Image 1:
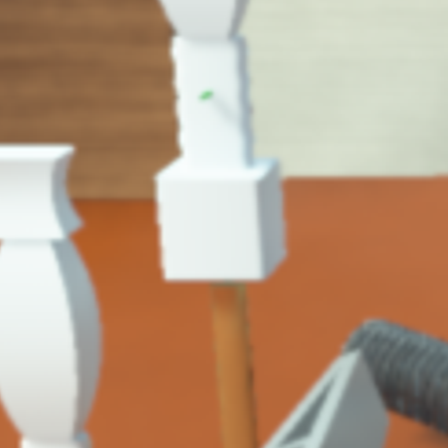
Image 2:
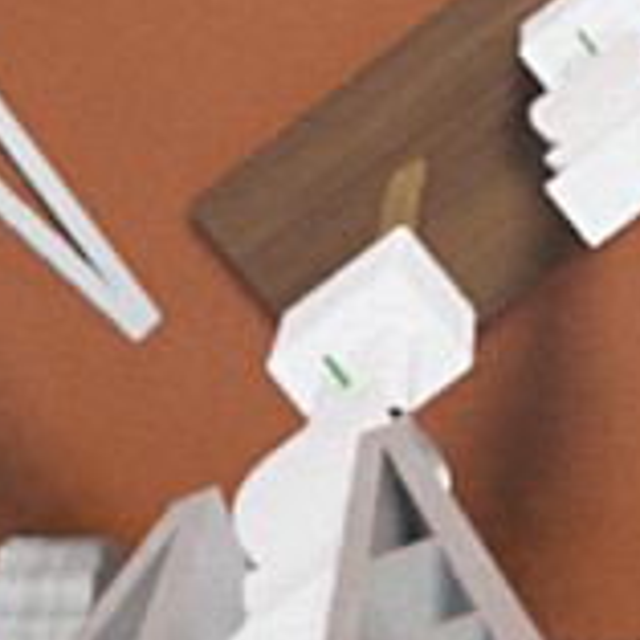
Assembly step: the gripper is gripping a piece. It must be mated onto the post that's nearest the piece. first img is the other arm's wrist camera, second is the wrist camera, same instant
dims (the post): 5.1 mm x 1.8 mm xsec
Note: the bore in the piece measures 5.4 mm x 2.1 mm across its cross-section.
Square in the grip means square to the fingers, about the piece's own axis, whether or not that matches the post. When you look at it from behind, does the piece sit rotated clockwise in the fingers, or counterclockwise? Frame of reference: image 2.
counterclockwise
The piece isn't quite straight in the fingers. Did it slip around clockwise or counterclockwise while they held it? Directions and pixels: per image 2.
It slipped around counterclockwise, 17 degrees.
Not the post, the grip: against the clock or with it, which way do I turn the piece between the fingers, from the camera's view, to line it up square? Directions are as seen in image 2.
with
